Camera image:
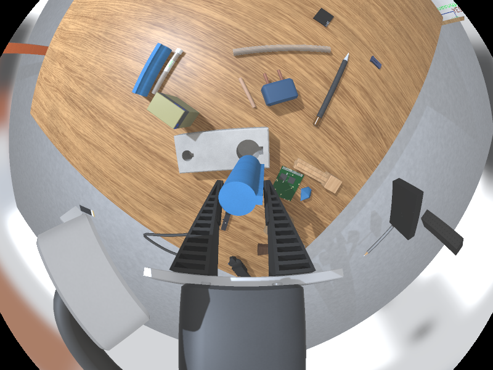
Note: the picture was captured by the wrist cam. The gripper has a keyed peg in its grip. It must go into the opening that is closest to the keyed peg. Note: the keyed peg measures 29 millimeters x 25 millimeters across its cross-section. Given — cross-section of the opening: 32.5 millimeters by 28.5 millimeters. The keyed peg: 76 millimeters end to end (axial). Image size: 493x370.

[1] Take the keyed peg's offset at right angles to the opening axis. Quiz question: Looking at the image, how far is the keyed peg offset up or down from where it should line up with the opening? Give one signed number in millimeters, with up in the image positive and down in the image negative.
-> -11 mm
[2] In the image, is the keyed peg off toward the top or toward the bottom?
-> Bottom
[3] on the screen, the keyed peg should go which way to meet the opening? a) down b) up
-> b
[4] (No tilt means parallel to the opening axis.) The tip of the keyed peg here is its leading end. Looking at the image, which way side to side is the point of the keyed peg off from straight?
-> Right
